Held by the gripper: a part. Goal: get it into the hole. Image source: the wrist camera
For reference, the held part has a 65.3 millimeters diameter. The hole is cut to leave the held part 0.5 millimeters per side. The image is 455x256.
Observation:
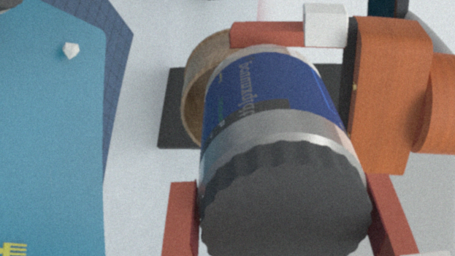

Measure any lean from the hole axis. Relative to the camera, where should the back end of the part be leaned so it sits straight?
Away from the camera

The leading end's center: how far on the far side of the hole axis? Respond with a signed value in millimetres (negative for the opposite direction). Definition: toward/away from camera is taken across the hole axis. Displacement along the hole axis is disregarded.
-10

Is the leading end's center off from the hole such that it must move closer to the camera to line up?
no

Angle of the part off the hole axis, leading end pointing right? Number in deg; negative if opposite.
-1
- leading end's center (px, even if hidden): (264, 98)
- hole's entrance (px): (242, 112)
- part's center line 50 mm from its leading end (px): (274, 152)
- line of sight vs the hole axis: 34°
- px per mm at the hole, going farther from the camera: 1.5
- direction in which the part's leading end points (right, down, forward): [-0.04, -0.66, 0.75]
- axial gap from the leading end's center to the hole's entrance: 3 mm
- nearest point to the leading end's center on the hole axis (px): (242, 115)
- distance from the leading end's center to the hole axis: 16 mm
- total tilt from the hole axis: 3°
